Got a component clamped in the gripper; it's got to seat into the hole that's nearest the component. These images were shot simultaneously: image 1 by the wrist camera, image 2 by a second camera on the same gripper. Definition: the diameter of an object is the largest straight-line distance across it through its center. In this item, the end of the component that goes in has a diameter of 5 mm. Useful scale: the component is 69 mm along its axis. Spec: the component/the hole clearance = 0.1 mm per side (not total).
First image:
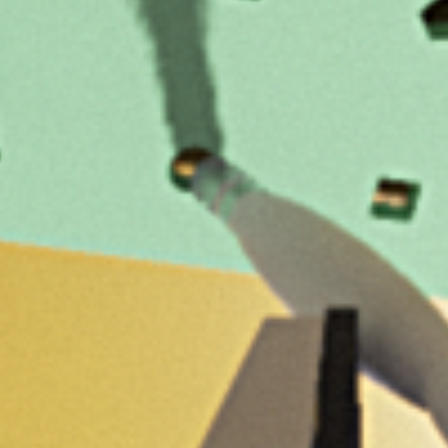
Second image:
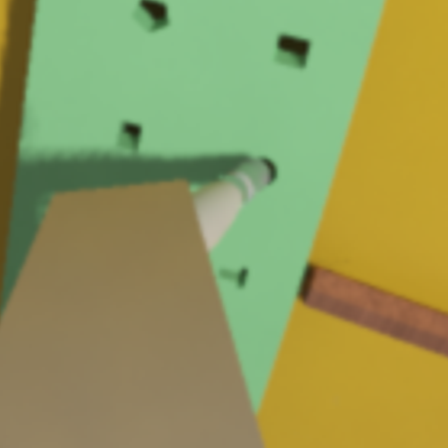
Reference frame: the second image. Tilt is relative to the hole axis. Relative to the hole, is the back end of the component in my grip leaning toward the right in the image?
No
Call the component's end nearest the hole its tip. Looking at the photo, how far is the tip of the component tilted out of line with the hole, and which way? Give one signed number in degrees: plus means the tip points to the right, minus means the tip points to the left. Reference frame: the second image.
14°
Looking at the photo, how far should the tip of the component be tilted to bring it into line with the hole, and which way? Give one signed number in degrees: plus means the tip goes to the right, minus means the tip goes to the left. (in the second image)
-14°
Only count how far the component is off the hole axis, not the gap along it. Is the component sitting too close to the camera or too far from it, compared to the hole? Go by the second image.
Too close
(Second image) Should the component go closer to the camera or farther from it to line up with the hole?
Farther
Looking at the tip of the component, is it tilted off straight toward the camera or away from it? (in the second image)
Away
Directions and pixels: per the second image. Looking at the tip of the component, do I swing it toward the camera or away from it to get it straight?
Toward
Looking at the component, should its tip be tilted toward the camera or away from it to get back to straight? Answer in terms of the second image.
toward
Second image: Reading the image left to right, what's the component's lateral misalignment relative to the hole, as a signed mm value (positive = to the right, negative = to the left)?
-0.8 mm
